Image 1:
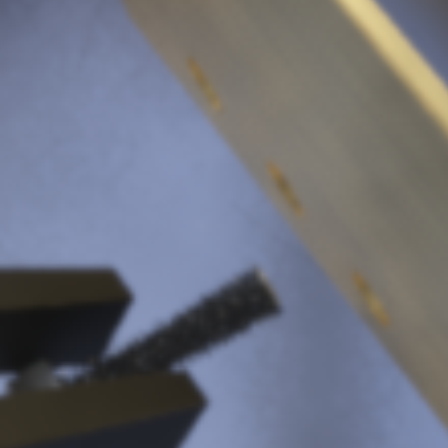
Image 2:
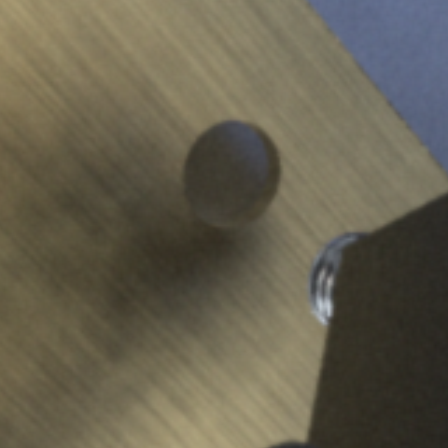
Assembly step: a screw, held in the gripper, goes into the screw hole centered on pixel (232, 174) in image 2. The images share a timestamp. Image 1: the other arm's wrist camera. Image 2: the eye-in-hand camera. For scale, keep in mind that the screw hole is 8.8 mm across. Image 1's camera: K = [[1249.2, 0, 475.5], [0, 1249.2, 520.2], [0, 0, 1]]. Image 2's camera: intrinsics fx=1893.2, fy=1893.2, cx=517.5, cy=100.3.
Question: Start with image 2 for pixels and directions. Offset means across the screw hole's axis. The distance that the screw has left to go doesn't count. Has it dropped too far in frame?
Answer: Yes

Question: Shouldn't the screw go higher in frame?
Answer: Yes

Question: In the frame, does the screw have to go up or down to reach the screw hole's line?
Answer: It has to go up in the frame.

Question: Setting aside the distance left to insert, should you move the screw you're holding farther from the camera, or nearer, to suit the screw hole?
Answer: Nearer
